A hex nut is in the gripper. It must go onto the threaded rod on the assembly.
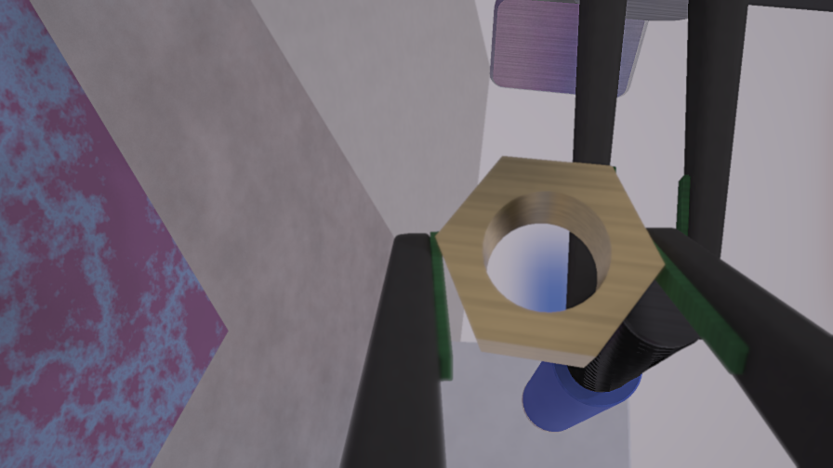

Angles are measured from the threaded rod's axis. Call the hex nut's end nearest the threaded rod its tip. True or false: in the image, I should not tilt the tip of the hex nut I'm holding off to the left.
False
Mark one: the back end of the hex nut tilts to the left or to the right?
left
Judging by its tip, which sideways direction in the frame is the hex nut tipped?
Right
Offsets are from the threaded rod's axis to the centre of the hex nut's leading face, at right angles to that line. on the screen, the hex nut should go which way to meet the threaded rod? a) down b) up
a
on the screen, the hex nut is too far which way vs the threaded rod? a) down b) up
b
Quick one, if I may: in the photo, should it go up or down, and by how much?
Down, 2 mm
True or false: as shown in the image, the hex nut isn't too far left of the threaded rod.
False
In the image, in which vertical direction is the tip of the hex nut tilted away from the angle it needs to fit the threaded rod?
Up
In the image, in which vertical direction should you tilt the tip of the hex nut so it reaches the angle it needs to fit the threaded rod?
Down
